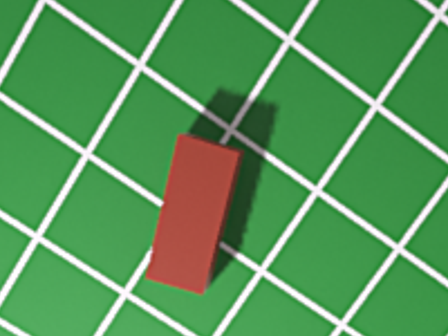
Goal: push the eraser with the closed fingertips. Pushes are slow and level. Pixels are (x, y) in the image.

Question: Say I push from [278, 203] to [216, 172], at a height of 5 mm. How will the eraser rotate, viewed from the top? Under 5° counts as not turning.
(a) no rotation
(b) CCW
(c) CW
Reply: b
